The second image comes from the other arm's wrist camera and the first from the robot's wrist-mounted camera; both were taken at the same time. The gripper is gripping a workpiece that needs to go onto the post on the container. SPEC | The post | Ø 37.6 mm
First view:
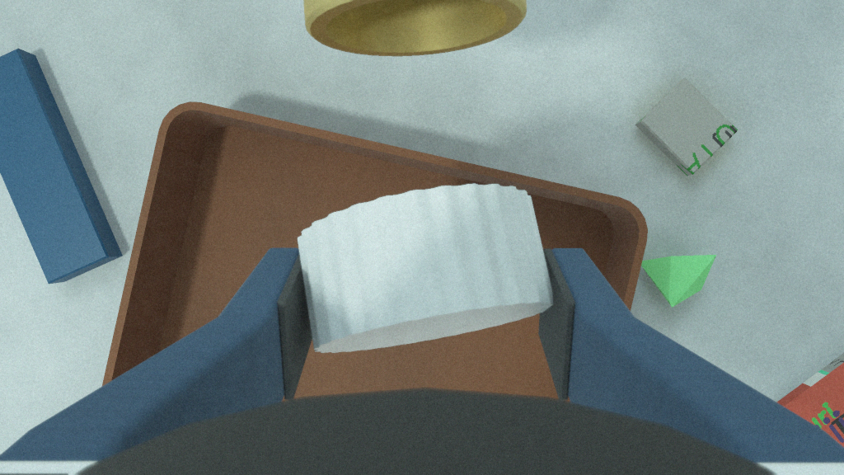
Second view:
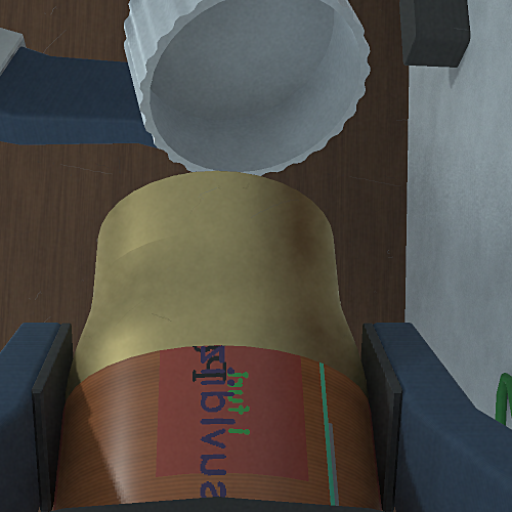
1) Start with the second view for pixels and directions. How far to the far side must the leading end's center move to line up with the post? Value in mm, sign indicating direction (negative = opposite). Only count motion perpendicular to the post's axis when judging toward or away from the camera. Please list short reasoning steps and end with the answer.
The second view: leading end at (256, 89), post at (215, 245)
The first view: leading end at (415, 223), post at (416, 27)
Let g be the gap along the axis, d the offset away from the second view's camera, and s the offset to the right in the second view
s ≈ 7.6 mm
In the second view it looks 28.0 mm out along the axis: 0.8 g - 0.6 d + 0.02 s = 28.0
In the first view it looks -2.5 mm across the axis (right is positive): 1.0 d - 0.05 s = -2.5
Solving: g = 33.2 mm, d = -2.1 mm
Final answer: 2.1
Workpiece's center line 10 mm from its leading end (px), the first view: (425, 277)
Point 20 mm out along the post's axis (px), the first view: (424, 144)
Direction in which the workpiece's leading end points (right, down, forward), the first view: [-0.18, -0.96, 0.22]
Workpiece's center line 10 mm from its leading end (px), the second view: (243, 57)
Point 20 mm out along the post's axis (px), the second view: (215, 153)
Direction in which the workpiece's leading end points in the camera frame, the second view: [0.21, 0.74, -0.64]
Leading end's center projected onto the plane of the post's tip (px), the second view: (262, 236)
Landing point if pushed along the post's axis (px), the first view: (403, 41)
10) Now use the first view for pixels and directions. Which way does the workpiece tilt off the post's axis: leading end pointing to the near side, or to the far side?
Far side
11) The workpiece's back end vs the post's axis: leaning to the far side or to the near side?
Near side
